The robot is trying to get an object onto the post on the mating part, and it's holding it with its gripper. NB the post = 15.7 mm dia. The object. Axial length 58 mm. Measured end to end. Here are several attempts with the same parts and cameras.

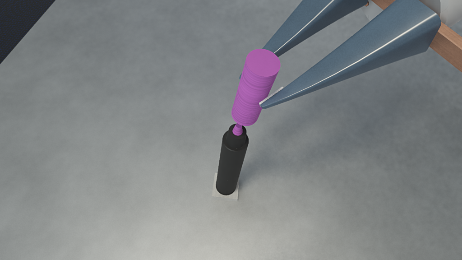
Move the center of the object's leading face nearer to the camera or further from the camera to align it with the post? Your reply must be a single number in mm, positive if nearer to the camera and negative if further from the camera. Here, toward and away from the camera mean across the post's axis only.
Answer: 2.2
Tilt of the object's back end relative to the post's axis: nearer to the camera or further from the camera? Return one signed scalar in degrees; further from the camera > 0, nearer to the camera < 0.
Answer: -4
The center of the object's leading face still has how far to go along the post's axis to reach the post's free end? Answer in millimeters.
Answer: 12.4 mm

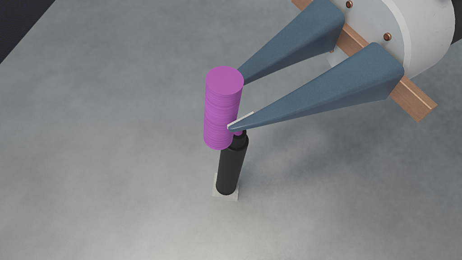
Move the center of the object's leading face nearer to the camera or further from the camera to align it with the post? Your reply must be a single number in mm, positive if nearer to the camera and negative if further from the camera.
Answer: -22.7
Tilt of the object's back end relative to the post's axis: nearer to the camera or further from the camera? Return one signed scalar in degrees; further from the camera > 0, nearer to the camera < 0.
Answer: 0
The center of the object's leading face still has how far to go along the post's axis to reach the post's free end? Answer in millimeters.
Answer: 15.3 mm

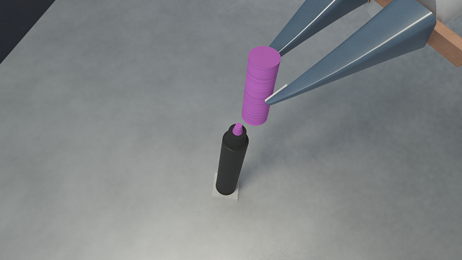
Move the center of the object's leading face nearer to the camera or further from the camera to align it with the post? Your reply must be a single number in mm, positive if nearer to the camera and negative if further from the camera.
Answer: 9.9
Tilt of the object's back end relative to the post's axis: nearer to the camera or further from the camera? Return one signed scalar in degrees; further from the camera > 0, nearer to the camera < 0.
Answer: 3
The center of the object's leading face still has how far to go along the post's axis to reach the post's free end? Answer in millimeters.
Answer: 3.0 mm

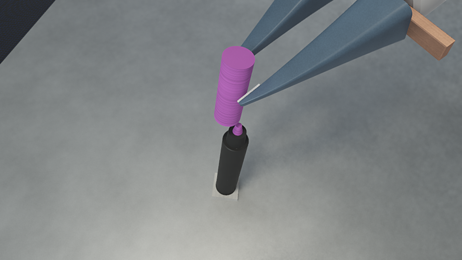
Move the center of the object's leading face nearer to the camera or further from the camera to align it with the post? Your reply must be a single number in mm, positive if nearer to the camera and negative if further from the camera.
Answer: 2.4
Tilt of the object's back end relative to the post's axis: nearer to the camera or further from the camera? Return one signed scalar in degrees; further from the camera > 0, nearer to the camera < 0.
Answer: 2
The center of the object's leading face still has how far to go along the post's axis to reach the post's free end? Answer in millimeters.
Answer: 5.8 mm

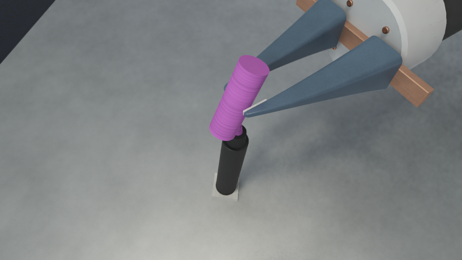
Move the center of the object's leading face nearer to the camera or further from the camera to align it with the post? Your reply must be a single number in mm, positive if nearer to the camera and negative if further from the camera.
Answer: -11.6
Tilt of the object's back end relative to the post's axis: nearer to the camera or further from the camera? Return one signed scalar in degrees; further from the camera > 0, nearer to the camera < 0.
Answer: 15
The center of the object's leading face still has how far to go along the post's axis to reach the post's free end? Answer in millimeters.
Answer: 6.8 mm

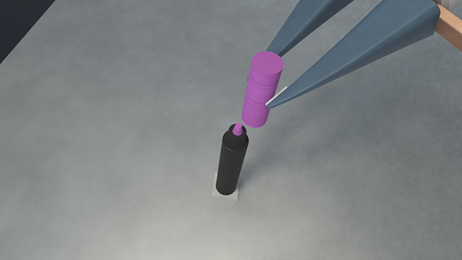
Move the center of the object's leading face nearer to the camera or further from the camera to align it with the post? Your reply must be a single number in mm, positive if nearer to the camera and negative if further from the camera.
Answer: 10.2
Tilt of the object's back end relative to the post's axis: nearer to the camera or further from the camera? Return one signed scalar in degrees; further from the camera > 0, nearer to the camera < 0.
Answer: 1
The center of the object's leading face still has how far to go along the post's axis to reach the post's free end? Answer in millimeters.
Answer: 0.4 mm

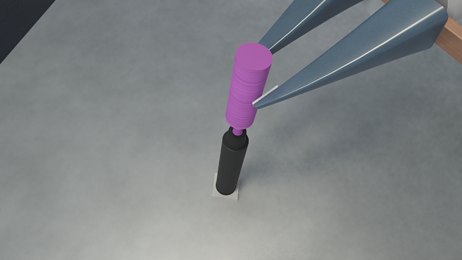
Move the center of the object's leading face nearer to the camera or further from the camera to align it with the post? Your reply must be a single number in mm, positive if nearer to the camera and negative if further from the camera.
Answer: -8.1
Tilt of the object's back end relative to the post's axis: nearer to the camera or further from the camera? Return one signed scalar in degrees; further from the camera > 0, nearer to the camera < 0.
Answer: -1
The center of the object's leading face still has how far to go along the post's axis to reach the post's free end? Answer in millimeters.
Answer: 22.0 mm

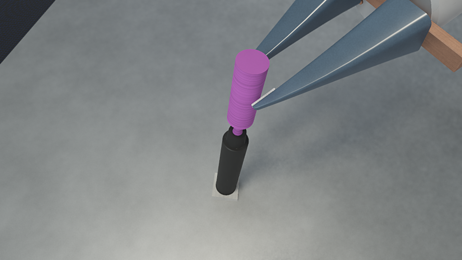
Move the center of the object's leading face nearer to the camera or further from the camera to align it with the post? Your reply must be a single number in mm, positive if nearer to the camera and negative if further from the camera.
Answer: 0.0
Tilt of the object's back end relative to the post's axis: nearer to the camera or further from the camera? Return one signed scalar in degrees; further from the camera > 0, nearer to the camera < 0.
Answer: 0
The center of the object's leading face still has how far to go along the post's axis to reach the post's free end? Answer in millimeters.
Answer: 9.3 mm
